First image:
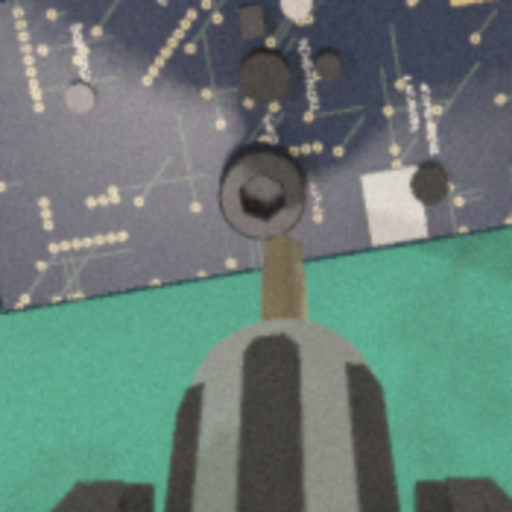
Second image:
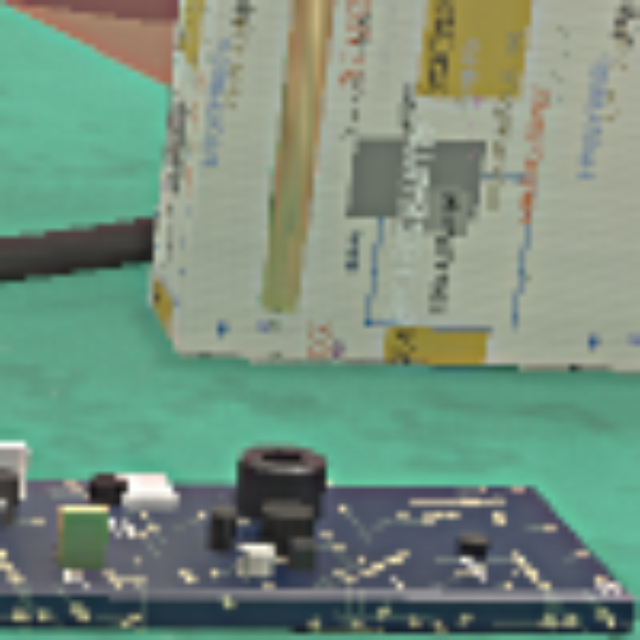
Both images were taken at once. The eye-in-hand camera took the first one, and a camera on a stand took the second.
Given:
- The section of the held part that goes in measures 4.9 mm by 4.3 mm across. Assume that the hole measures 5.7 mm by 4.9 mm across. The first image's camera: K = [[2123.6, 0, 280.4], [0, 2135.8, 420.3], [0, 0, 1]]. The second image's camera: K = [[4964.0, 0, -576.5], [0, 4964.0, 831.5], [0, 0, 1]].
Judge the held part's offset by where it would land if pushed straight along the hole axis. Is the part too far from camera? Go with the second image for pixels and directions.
Yes

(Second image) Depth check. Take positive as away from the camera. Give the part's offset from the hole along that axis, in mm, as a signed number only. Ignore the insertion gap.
+1.5

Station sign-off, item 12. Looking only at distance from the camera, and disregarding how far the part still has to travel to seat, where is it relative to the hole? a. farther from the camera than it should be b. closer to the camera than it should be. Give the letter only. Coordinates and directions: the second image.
a

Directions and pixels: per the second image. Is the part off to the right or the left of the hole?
It's off to the left.
